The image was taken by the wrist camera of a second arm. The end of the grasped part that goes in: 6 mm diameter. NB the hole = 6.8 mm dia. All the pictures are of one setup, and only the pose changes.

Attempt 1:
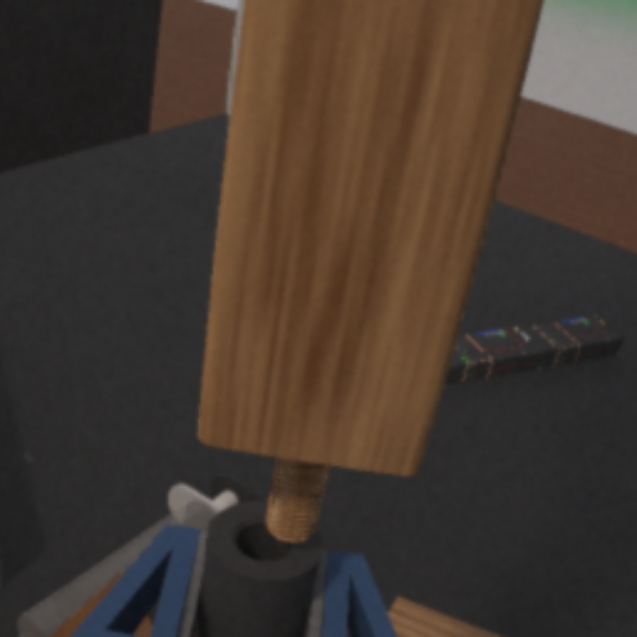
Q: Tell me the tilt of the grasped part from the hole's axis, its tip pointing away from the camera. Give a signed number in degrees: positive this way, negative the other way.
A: 8.1
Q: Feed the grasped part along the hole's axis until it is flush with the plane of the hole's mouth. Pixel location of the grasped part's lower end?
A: [287, 545]

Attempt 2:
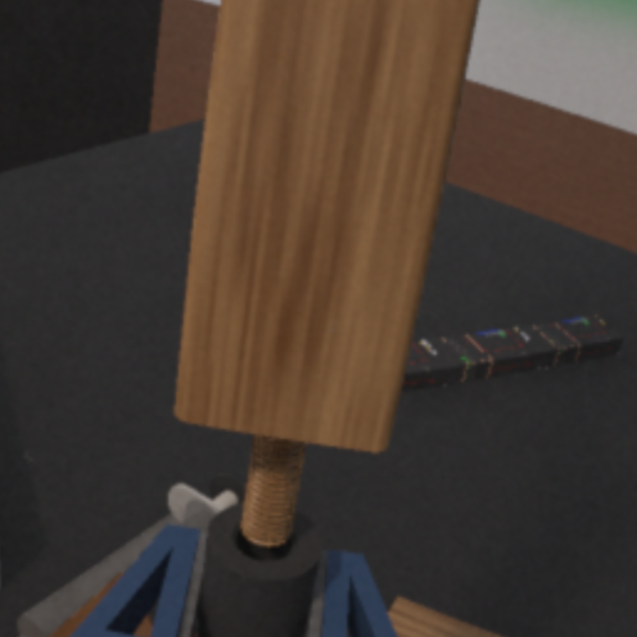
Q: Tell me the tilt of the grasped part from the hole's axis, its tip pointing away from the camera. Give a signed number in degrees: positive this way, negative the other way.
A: 0.0
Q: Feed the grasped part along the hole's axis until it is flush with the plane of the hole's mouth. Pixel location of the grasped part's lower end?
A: [264, 538]
